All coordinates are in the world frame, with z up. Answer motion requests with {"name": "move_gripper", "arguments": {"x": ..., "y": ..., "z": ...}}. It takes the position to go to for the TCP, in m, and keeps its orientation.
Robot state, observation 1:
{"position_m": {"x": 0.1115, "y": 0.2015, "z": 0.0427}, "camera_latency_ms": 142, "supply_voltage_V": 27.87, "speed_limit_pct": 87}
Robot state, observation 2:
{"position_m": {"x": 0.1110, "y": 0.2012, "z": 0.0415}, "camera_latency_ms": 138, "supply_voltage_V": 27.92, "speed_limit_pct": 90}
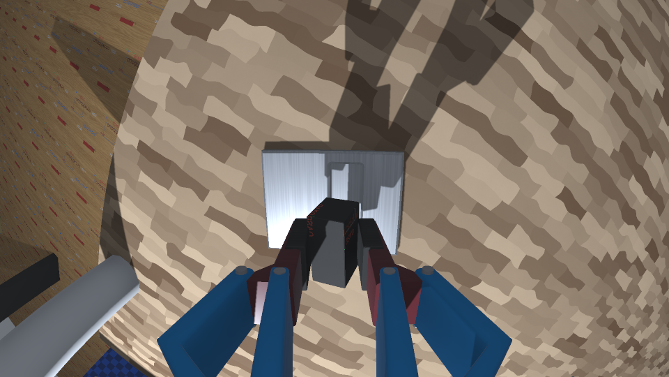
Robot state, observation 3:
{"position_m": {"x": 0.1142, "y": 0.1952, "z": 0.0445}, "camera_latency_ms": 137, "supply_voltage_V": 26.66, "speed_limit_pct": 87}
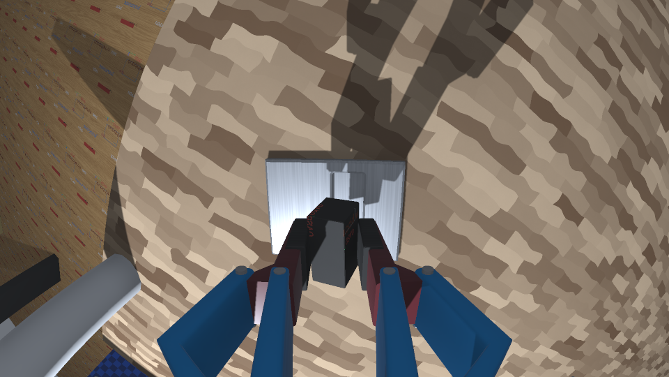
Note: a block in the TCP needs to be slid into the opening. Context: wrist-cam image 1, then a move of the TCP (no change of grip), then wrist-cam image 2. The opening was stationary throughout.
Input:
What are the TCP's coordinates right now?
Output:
{"x": 0.1142, "y": 0.1952, "z": 0.0445}

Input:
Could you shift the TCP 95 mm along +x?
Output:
{"name": "move_gripper", "arguments": {"x": 0.2092, "y": 0.1952, "z": 0.0445}}

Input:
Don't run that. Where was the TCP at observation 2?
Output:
{"x": 0.1110, "y": 0.2012, "z": 0.0415}
